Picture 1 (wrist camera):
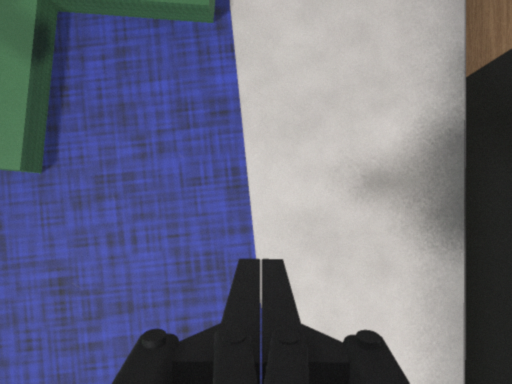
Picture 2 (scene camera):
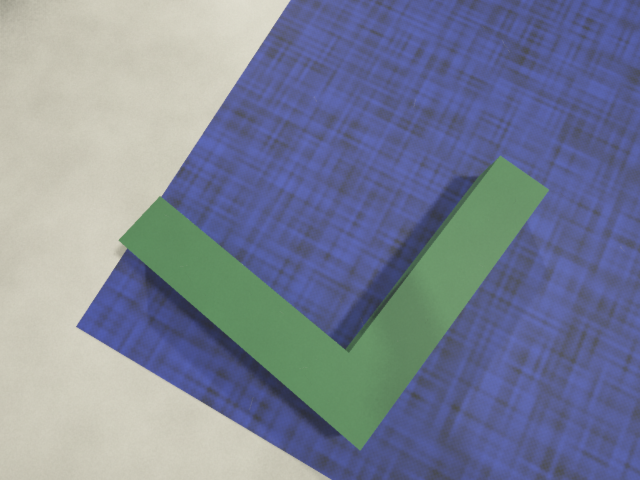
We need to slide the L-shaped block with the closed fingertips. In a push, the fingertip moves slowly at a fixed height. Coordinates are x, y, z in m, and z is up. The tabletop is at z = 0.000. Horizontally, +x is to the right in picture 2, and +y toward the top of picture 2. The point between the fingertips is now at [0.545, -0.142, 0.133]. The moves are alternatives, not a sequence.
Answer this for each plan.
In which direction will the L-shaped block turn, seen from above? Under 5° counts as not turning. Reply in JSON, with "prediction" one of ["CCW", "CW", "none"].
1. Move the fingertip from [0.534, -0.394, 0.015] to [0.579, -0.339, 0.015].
{"prediction": "CCW"}
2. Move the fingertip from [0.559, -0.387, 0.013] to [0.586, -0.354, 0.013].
{"prediction": "CCW"}
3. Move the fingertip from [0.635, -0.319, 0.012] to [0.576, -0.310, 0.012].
{"prediction": "CCW"}
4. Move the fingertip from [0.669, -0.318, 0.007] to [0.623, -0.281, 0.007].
{"prediction": "CCW"}
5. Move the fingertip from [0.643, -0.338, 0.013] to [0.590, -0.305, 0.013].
{"prediction": "CCW"}
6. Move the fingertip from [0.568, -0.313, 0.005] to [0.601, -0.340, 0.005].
{"prediction": "none"}
